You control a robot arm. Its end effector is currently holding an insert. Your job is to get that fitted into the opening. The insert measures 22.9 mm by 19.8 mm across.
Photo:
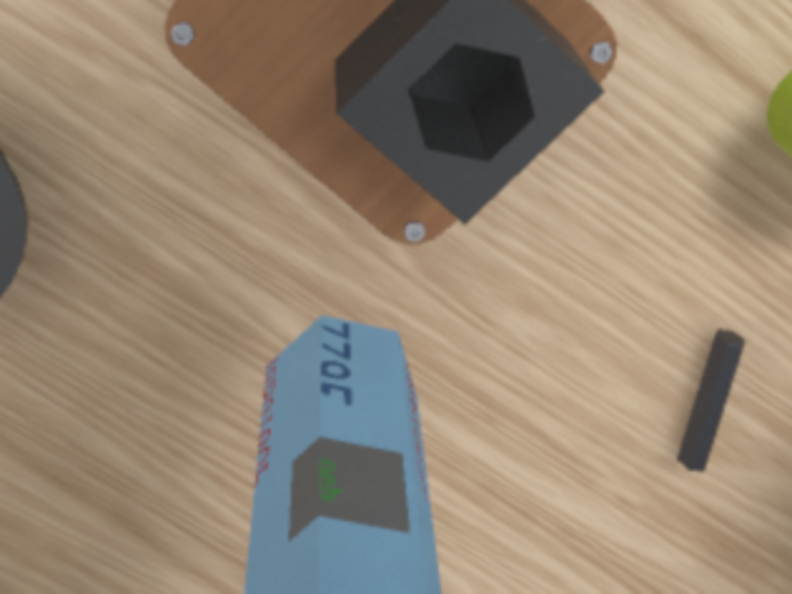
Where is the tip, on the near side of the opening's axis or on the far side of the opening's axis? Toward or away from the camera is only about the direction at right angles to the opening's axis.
far side
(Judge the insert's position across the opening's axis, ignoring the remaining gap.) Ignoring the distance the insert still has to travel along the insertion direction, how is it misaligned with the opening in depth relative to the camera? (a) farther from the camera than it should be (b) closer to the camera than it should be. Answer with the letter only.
a
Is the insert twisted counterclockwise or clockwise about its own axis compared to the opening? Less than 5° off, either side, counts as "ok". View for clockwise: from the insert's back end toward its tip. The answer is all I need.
ok
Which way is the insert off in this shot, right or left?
It's off to the left.
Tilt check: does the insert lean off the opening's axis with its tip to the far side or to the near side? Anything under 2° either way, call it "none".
none
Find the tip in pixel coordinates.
(342, 381)
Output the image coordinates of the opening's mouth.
(472, 103)
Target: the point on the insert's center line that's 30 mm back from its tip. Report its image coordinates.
(345, 532)
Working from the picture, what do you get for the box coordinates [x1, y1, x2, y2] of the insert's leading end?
[269, 317, 414, 443]
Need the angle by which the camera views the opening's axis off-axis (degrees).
22.9°
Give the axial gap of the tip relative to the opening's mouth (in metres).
0.0423 m
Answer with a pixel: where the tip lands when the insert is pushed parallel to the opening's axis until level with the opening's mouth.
(337, 240)
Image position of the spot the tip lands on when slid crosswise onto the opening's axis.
(513, 212)
